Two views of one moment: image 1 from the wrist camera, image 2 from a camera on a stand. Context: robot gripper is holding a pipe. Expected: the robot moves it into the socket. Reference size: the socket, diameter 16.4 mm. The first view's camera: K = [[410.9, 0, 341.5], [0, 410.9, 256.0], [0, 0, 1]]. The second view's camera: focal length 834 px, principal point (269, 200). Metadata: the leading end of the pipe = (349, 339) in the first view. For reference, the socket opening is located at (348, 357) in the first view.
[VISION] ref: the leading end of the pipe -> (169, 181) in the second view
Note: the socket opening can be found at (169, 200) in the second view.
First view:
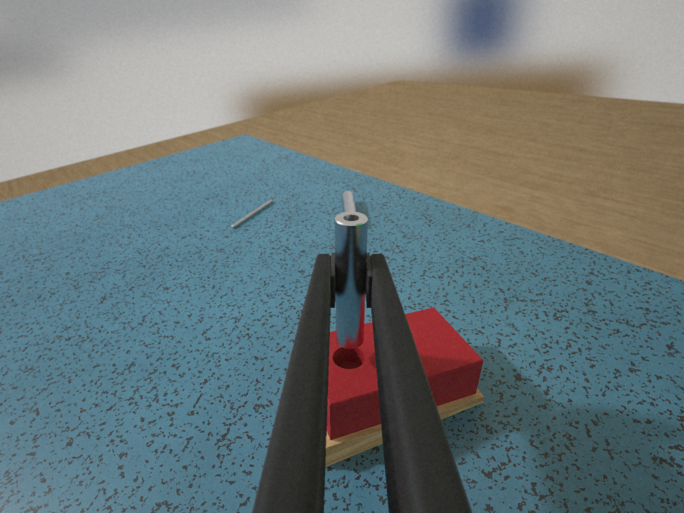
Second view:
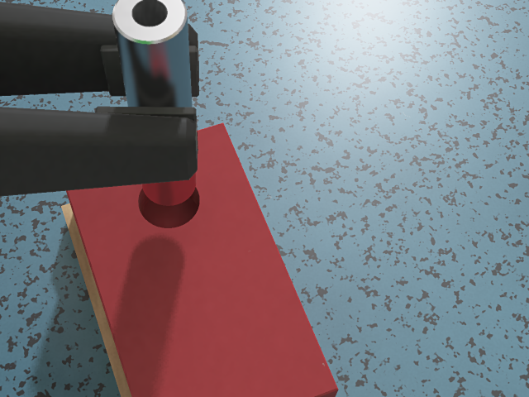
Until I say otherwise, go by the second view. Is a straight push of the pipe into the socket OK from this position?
Yes. It's lined up and straight, so push it straight in.
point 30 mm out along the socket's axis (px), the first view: (349, 309)
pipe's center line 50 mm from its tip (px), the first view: (350, 250)
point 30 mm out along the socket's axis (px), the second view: (161, 141)
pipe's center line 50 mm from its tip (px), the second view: (155, 62)
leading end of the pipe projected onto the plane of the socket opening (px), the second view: (171, 201)
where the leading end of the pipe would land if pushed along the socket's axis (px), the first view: (349, 356)
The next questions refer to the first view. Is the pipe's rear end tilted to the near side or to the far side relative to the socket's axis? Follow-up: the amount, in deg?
0.0°
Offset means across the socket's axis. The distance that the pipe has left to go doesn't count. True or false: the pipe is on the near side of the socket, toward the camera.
False
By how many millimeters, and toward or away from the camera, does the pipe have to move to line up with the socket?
0.7 mm toward the camera.
